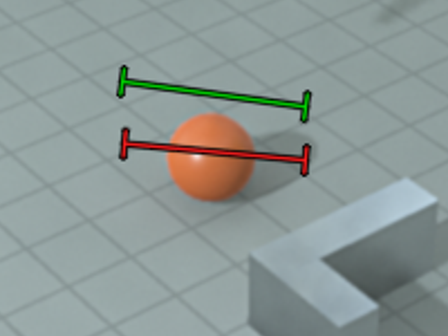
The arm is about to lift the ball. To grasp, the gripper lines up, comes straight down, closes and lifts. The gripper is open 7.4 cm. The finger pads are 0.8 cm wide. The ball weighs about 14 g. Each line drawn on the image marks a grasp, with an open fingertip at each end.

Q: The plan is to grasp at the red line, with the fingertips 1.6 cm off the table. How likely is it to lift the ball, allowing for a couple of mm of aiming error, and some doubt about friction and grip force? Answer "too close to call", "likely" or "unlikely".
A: likely
